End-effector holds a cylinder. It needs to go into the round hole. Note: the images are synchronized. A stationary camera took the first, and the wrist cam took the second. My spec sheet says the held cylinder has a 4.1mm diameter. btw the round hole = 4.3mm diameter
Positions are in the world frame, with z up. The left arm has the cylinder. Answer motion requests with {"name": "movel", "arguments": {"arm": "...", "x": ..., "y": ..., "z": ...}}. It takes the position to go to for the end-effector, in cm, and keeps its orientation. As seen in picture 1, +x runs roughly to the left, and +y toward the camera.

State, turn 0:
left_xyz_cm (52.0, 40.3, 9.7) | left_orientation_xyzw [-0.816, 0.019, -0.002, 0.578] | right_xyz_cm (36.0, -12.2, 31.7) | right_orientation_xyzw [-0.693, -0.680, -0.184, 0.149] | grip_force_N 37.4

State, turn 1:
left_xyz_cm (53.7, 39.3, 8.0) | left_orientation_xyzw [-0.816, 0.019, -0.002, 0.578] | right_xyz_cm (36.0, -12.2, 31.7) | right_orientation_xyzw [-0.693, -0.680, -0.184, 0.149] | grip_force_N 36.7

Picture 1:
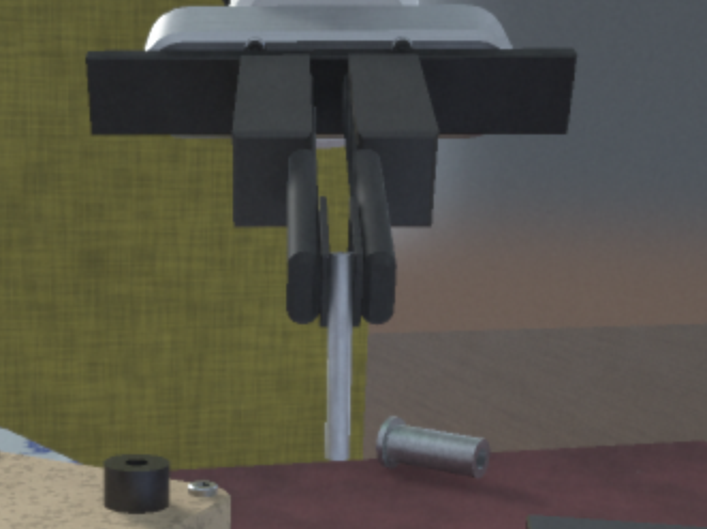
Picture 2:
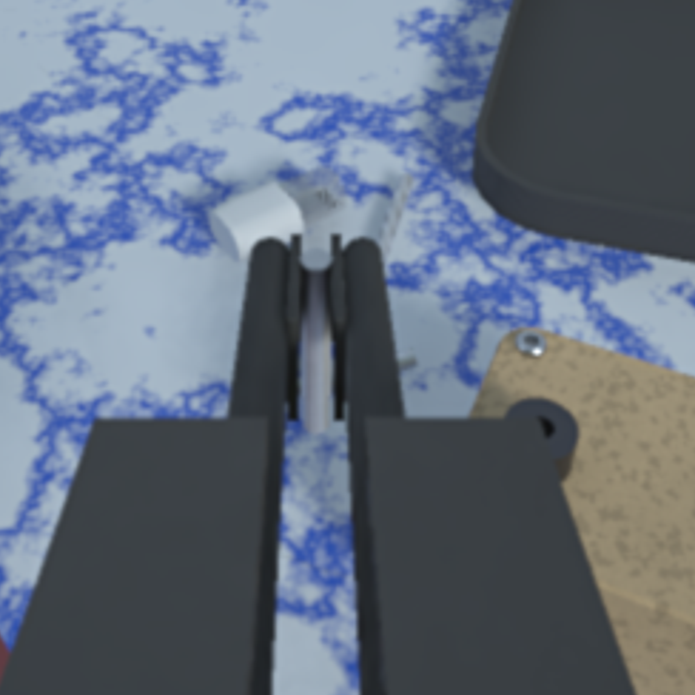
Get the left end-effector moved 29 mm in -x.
{"name": "movel", "arguments": {"arm": "left", "x": 50.8, "y": 39.3, "z": 8.0}}
